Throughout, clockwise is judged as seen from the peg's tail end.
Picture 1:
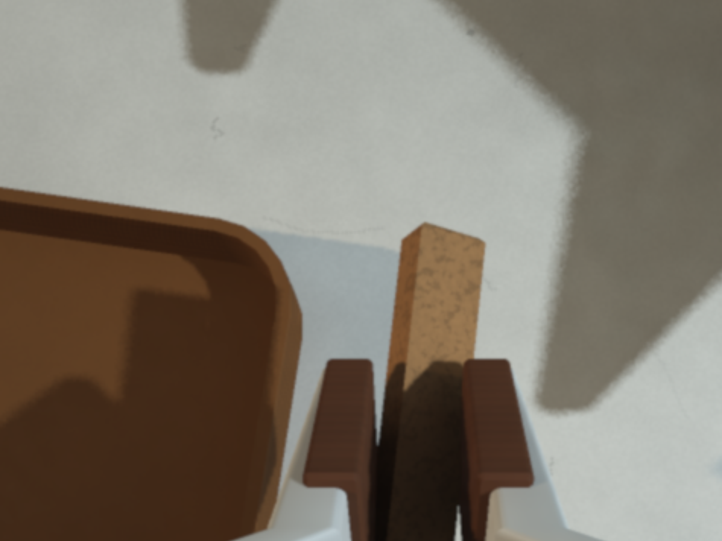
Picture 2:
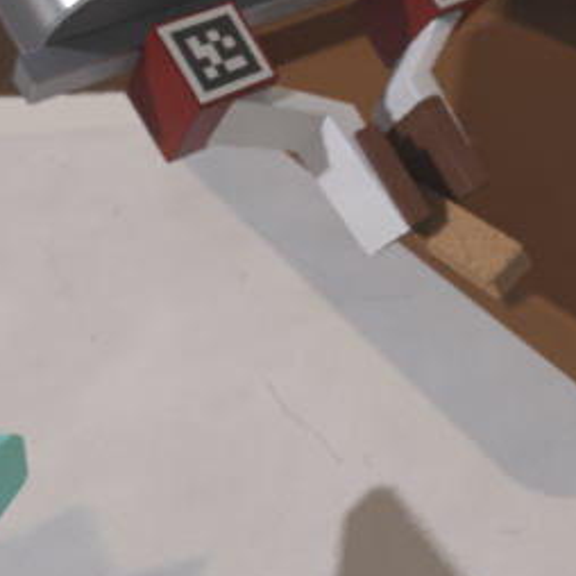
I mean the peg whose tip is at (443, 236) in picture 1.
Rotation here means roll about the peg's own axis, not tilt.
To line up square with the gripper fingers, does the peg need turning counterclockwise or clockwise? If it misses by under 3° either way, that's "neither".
counterclockwise
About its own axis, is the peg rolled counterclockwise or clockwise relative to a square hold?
clockwise
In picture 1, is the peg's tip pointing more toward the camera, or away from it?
away
